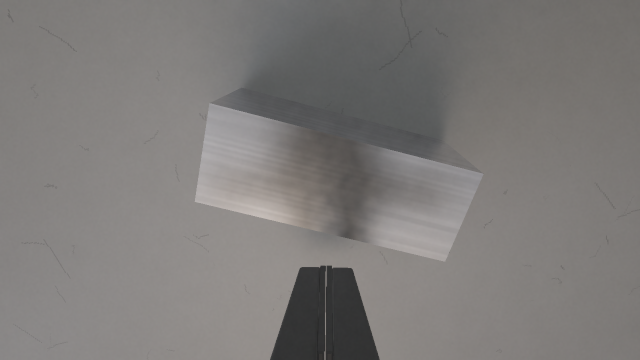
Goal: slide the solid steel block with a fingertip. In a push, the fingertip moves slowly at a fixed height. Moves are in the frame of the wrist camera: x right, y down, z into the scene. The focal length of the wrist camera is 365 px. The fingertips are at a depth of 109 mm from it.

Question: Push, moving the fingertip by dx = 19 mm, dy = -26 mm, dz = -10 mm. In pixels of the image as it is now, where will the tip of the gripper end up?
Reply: (398, 192)

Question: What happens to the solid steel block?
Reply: It slides, and turns counterclockwise by about 25° (seen from above).

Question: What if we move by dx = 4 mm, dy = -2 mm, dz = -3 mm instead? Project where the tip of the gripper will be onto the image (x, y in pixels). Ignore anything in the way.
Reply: (339, 273)

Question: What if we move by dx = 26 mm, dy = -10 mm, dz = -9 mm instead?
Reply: (420, 248)

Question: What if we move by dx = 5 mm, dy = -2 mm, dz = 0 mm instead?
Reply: (343, 272)
